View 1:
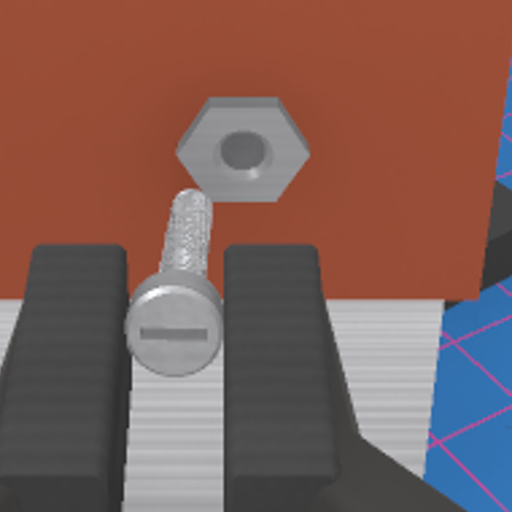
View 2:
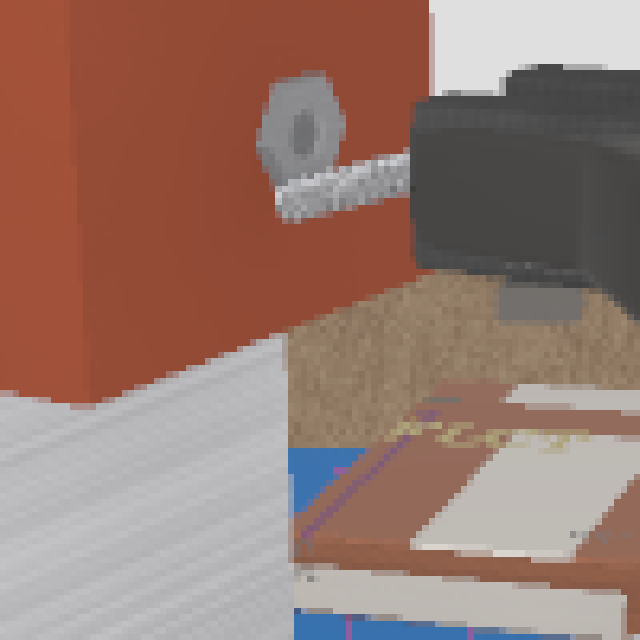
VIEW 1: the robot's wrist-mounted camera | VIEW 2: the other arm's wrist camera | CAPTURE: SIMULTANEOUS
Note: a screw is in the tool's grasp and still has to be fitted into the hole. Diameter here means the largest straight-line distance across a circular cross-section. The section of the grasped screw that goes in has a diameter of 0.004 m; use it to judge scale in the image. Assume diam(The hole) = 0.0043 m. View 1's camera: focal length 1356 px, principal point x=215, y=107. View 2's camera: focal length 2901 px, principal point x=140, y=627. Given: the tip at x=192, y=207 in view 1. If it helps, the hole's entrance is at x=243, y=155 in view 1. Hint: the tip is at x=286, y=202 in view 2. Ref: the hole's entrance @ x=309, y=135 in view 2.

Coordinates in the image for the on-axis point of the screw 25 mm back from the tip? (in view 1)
x=176, y=315
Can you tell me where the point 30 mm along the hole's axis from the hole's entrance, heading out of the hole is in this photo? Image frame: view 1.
x=250, y=379
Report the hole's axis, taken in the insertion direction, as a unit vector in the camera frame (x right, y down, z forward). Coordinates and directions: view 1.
[0.00, -0.53, 0.84]
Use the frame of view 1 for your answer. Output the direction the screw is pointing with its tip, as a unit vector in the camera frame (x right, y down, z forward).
[0.03, -0.27, 0.96]
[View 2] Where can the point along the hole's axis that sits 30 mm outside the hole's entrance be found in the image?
x=577, y=162
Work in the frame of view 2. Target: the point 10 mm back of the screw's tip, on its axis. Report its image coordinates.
x=366, y=182
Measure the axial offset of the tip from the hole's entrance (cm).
0.06 cm
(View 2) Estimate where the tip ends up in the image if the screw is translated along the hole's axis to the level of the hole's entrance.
x=281, y=201
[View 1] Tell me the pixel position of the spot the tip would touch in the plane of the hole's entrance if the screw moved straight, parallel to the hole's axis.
x=192, y=203
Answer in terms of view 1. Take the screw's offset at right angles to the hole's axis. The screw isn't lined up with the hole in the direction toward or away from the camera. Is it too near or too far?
Too far
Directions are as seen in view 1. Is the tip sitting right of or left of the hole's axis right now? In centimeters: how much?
Left, 0.49 cm
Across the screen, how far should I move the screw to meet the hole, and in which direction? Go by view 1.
4.9 mm to the right
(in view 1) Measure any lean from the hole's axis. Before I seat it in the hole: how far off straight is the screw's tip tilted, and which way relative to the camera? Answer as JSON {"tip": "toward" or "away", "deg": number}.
{"tip": "away", "deg": 17}
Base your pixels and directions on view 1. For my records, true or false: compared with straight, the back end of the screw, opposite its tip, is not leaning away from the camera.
True
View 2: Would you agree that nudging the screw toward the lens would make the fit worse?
Yes
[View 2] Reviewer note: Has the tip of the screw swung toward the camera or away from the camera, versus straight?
The tip has swung 6° away from the camera.
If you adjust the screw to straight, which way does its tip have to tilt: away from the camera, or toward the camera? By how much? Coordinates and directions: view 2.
Toward the camera, 6 degrees
